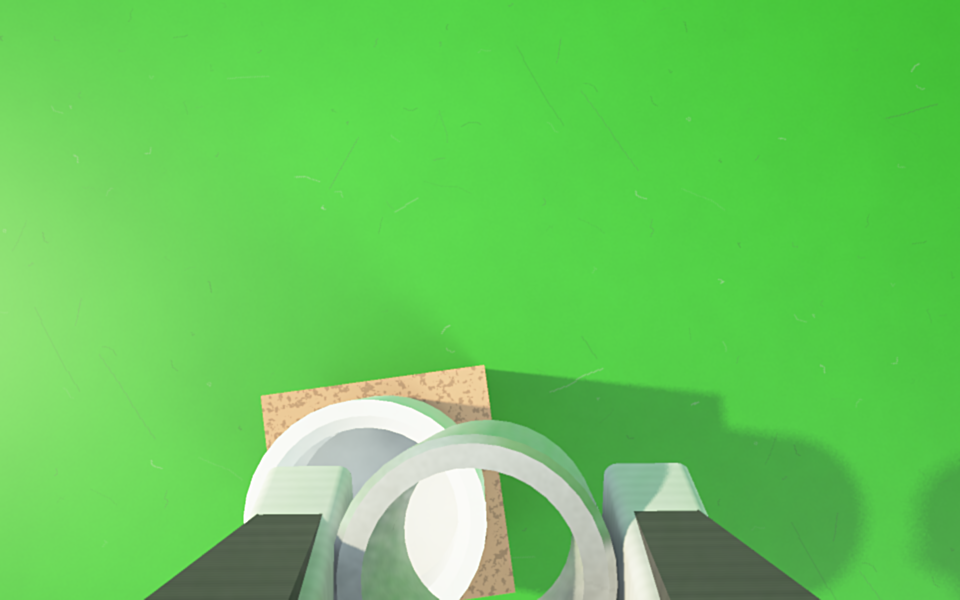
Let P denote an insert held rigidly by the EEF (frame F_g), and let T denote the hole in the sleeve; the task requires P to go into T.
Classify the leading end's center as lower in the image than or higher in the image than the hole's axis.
higher
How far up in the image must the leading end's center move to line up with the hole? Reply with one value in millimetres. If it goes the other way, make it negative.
-3.1
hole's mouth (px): [365, 521]
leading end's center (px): [487, 529]
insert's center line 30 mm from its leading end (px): [471, 580]
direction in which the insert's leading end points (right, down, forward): [0.06, 0.08, 1.00]
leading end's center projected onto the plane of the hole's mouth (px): [485, 502]
